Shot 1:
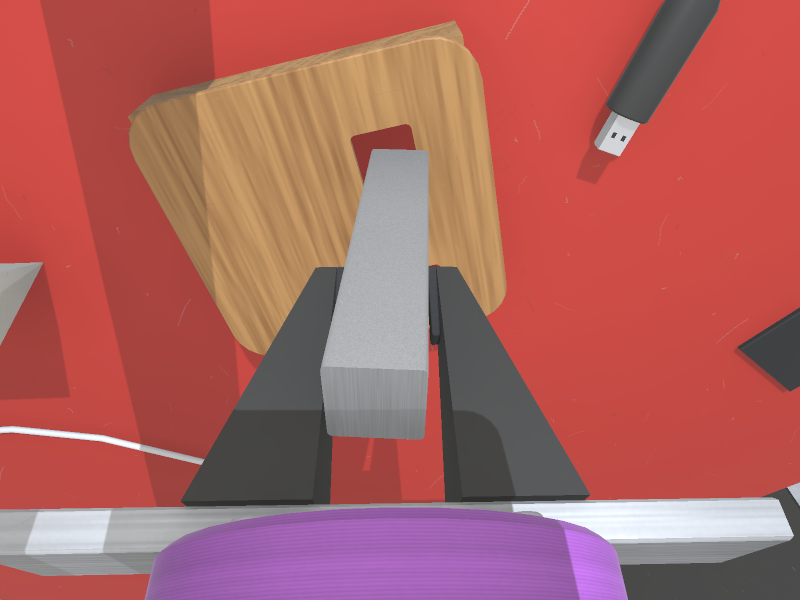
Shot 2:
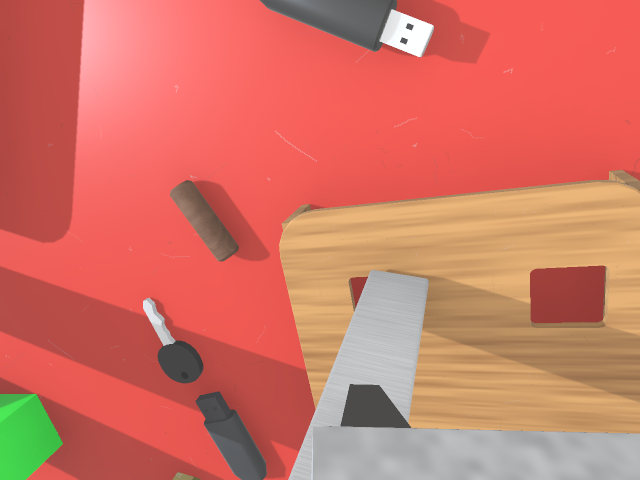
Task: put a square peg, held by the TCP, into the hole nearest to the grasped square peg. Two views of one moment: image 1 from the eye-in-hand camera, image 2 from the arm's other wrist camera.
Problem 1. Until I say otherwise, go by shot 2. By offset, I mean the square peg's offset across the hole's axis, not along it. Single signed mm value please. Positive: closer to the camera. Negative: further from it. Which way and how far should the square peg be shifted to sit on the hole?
-4
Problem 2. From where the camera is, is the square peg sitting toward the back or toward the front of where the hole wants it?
front
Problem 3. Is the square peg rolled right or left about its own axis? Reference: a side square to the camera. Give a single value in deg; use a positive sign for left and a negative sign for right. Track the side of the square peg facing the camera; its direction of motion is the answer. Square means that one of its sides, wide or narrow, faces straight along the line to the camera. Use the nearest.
6.3
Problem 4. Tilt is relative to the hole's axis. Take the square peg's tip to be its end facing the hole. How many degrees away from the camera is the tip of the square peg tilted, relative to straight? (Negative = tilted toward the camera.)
-4.0°
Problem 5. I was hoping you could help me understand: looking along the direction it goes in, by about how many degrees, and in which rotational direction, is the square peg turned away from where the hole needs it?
13.1° clockwise
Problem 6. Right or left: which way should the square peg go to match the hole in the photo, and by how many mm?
Left, 4 mm
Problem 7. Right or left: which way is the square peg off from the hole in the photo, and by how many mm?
Right, 4 mm
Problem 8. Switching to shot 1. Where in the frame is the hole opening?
(386,159)
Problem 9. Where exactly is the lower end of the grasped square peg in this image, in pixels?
(399,176)
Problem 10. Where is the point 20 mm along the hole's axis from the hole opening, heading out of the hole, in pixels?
(386,189)
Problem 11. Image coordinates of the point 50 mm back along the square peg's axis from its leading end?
(389,269)
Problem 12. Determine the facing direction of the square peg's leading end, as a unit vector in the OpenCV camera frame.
[0.04, -0.60, 0.80]
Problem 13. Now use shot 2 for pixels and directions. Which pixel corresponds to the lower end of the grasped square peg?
(396,298)
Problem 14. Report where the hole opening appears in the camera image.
(381,303)
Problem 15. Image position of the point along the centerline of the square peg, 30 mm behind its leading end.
(378,367)
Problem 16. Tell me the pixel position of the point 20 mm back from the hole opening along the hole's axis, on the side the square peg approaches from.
(370,340)
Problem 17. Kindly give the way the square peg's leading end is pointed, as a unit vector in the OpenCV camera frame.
[0.30, -0.43, 0.85]
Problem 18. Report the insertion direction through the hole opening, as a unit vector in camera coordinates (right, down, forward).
[0.29, -0.37, 0.88]
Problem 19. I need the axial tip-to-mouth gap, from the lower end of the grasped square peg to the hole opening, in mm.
3 mm
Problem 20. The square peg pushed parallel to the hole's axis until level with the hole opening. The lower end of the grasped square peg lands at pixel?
(397,294)
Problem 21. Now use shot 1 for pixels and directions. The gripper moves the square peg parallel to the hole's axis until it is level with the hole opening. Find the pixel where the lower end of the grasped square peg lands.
(399,172)
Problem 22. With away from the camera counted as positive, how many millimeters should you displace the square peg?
-4 mm
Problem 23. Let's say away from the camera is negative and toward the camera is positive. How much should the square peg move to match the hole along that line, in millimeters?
+4 mm
